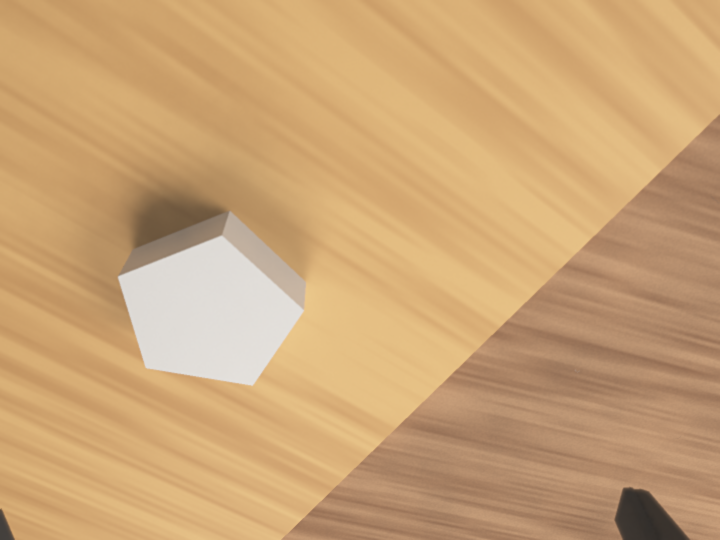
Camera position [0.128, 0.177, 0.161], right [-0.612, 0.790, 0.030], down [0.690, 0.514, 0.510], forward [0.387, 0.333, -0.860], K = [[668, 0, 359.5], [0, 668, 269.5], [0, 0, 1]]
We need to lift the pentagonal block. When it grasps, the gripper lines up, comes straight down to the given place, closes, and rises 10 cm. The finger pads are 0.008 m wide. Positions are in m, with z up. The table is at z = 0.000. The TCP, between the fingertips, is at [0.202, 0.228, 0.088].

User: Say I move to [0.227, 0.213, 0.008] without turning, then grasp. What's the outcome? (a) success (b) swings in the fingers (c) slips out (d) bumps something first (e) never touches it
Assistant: a

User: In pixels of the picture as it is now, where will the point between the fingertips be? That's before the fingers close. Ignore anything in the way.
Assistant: [224, 301]

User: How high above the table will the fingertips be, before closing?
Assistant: 0.008 m
